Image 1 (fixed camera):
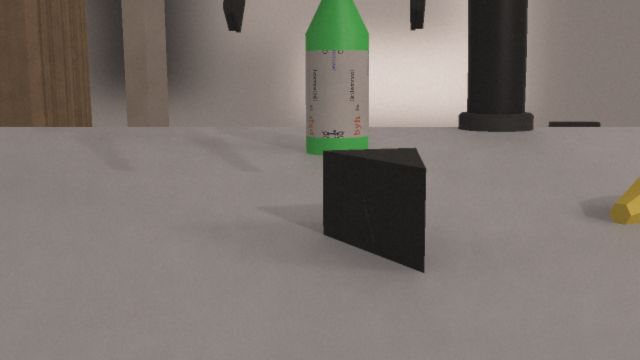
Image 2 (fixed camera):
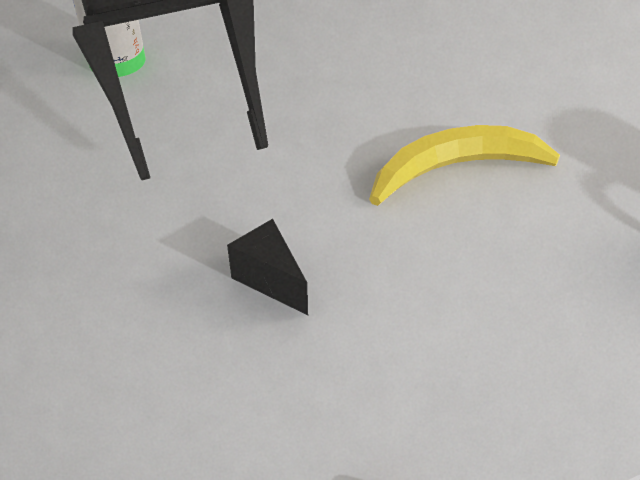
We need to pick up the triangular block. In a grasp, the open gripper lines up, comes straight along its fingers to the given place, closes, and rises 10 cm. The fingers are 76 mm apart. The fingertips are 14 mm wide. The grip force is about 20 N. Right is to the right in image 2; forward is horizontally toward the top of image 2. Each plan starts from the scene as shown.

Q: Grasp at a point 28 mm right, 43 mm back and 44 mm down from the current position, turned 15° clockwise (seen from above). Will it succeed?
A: No

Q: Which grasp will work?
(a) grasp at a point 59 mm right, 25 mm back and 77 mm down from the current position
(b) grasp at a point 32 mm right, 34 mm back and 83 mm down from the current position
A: (b)

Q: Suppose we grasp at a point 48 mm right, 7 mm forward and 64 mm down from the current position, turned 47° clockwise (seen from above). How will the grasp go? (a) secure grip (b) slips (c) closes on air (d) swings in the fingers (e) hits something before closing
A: c

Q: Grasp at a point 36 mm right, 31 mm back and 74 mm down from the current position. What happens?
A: It's held firmly, and lifts cleanly.

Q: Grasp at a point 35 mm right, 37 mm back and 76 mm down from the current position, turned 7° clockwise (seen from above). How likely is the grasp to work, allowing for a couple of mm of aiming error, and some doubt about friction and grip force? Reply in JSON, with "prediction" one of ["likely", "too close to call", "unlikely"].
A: {"prediction": "likely"}

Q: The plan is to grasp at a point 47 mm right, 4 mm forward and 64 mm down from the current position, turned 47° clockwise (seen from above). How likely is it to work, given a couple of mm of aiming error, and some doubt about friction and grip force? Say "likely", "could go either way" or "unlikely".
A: could go either way

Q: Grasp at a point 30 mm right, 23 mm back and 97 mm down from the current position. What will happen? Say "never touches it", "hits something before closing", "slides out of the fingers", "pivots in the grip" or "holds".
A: hits something before closing

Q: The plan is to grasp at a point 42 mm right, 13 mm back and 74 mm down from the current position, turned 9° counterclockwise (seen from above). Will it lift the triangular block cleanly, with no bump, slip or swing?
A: Yes

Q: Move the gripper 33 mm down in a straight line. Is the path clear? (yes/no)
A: yes
